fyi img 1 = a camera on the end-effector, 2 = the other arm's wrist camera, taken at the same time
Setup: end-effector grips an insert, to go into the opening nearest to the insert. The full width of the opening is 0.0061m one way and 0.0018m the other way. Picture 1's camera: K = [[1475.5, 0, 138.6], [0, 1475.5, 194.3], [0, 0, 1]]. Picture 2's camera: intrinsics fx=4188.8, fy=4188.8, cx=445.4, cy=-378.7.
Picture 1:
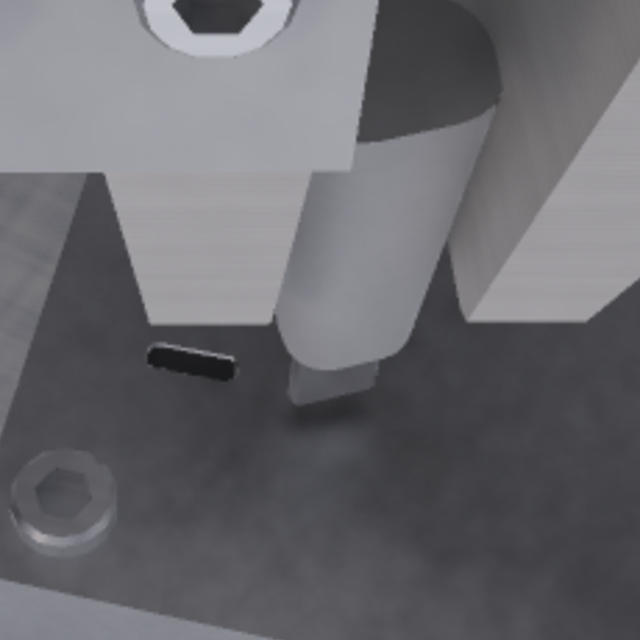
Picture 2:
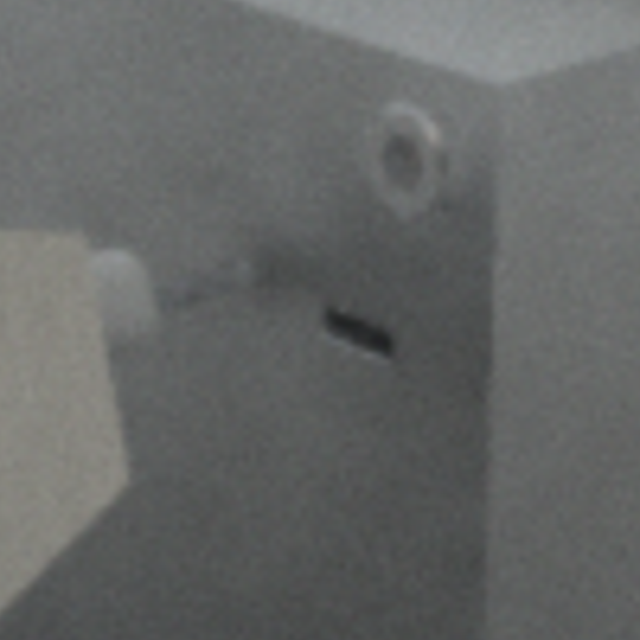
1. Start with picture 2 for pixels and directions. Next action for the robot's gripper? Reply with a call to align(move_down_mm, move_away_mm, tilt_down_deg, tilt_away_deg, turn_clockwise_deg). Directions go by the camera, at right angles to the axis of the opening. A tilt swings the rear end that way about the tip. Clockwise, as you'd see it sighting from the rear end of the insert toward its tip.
align(5.5, -7.9, 3, 2, 27)
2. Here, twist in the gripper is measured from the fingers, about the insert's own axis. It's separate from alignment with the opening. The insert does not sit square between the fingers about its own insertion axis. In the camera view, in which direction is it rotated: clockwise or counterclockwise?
Counterclockwise
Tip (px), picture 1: (331, 388)
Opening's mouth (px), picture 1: (191, 362)
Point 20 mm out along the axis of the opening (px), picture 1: (198, 175)
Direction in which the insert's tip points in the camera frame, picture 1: [0.02, 0.58, 0.81]
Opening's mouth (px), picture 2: (356, 334)
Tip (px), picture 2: (223, 280)
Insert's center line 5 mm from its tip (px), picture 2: (160, 295)
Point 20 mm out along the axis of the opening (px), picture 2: (95, 422)
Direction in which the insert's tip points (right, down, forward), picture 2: [0.70, -0.07, 0.71]
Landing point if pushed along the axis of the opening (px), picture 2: (246, 272)
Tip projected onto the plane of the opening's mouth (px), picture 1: (328, 403)
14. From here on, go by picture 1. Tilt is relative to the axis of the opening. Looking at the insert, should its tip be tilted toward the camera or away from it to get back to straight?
toward
